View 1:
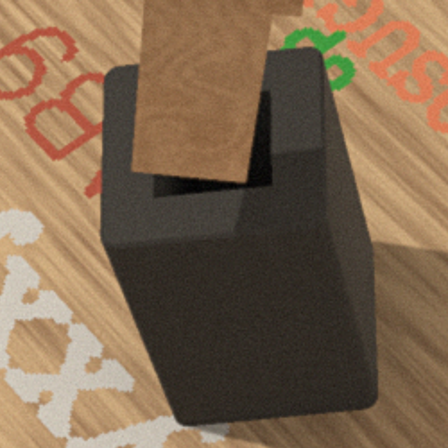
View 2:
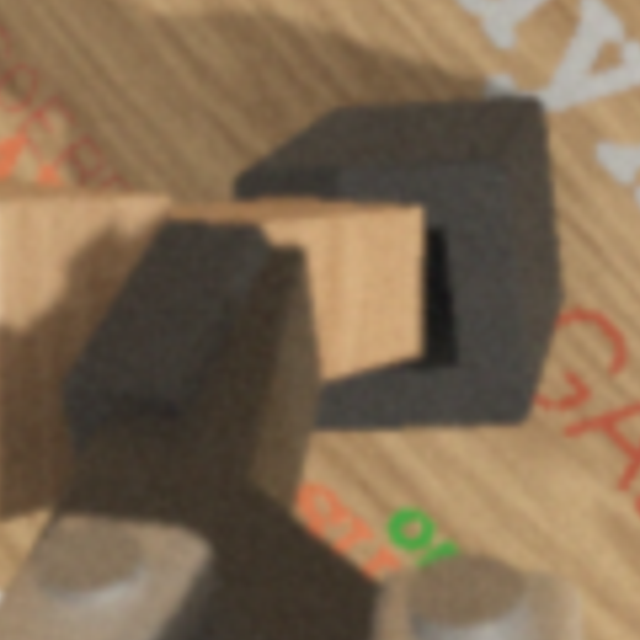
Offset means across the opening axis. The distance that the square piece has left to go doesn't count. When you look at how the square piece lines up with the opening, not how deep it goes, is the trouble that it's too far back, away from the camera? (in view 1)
No
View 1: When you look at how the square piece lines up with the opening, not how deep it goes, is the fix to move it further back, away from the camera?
Yes
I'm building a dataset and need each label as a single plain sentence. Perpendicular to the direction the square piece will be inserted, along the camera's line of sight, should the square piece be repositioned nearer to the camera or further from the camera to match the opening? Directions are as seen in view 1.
It should be repositioned further from the camera.
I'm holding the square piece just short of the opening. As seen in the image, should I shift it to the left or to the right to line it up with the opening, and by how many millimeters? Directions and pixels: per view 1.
To the right, 1 mm
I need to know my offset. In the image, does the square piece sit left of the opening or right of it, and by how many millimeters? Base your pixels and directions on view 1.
Left of it, 1 mm
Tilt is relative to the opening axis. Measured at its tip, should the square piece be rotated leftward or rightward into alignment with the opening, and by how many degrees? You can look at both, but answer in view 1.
Rightward, 11.4°
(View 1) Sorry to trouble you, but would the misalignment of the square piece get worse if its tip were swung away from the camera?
Yes
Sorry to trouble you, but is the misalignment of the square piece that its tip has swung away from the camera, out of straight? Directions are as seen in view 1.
Yes
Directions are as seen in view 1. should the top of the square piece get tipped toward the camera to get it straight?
no
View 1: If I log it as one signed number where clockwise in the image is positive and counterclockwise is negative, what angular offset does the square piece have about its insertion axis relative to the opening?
4.2°
